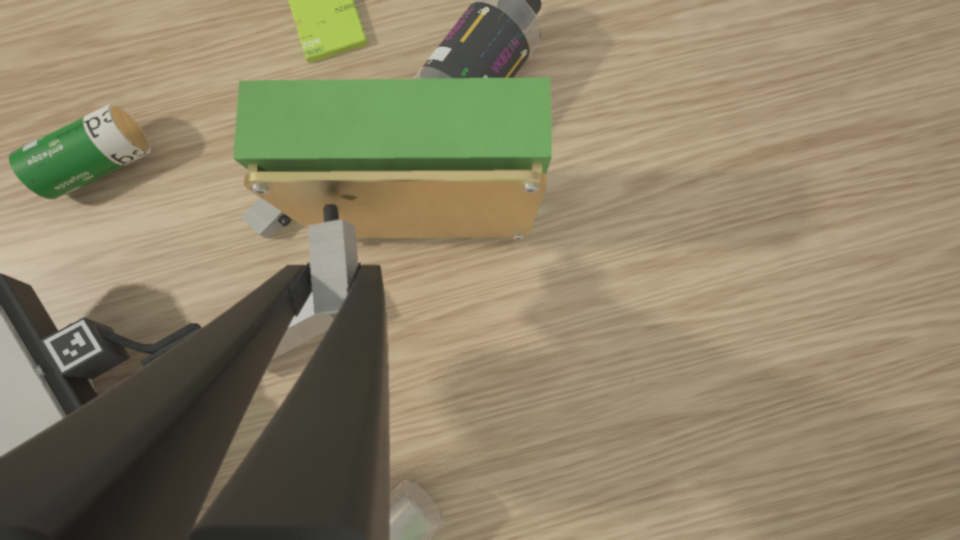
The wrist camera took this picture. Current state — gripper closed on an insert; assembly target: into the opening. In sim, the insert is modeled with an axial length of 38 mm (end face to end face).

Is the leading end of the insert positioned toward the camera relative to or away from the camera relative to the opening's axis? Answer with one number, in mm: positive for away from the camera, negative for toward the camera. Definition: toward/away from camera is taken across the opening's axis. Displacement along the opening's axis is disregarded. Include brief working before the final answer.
Tip at [330, 205], opening at [348, 197]
Gap along the axis ≈ 1.9 mm
Pushed straight in, it lands at [330, 200]
Its miss has a component of 4.7 px away from the camera
Scale that way ≈ 0.81 px/mm
Offset = 4.7 / 0.81 = 5.8 mm
Answer: +5.8

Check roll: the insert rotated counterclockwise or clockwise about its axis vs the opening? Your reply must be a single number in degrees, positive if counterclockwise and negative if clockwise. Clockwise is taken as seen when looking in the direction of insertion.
+11

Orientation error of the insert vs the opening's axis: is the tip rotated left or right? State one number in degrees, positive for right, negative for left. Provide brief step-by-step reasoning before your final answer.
Tip at [330, 205]
30 mm back along its center line: [336, 289]
If it were straight, that would be at [326, 290]
The difference has a component of 10.4 px right
At about 3.03 px/mm, that's 10.4 / 3.03 = 3.4 mm
Its tail end leans asin(3.4 / 30) = 7° that way, so its tip points left
Answer: -7
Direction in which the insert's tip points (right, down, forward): [-0.12, -0.98, 0.15]
